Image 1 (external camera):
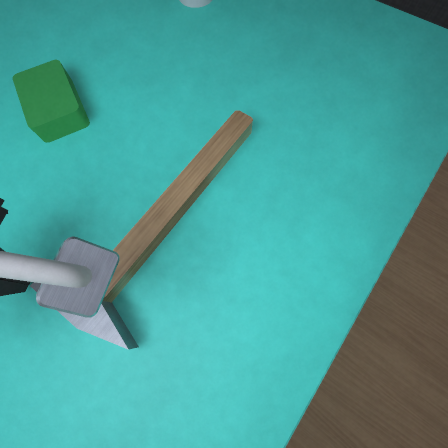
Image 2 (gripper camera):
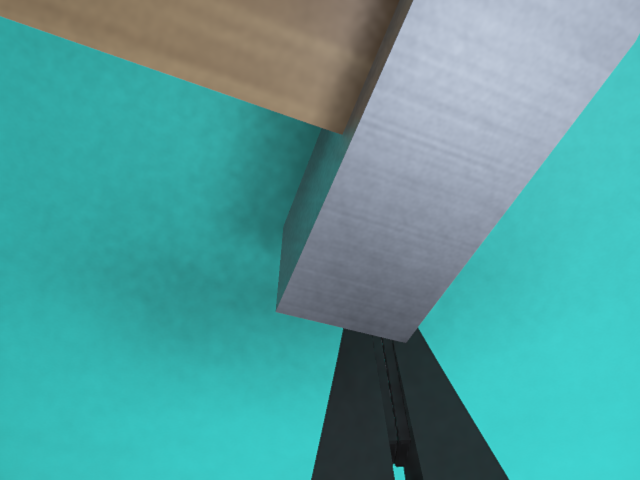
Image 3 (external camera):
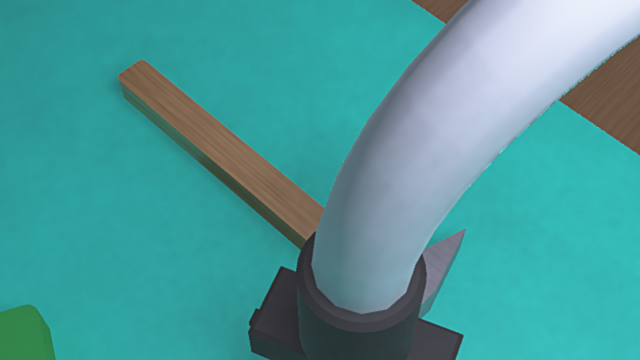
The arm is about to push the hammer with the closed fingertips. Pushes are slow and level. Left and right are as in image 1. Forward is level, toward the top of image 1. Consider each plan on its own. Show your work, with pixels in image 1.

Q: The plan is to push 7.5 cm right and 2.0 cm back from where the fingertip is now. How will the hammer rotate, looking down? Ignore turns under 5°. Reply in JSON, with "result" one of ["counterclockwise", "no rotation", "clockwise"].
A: Center of mass: (96, 287)
Path: (25, 281) to (98, 301)
Looking along the push, its line passes 1.2 cm right of the center of mass.
Pushing on the right turns it counterclockwise.
Answer: {"result": "counterclockwise"}

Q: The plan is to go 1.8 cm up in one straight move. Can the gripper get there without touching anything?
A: Path of the gripper's tip: (25, 281) to (12, 278)
Height above the table: 0.8 cm to 2.6 cm
Nothing is in the way.
Answer: Yes

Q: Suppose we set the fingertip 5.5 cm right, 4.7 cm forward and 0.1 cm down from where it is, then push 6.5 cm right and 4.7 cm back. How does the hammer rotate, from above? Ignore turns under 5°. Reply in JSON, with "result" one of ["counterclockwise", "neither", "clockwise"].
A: Center of mass: (96, 287)
Path: (90, 235) to (148, 280)
Looking along the push, its line passes 3.3 cm left of the center of mass.
Pushing on the left turns it clockwise.
Answer: {"result": "clockwise"}

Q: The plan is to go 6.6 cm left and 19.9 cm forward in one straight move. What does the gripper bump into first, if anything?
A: Path of the gripper's tip: (25, 281) to (12, 118)
Height above the table: 0.8 cm to 0.8 cm
Nothing is in the way.
Answer: Nothing

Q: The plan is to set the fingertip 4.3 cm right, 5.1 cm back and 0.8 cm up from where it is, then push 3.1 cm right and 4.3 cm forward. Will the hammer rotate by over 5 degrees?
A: Center of mass: (96, 287)
Path: (52, 338) to (94, 288)
Looking along the push, its line passes 0.1 cm right of the center of mass.
That leaves almost no lever to turn it.
Answer: No
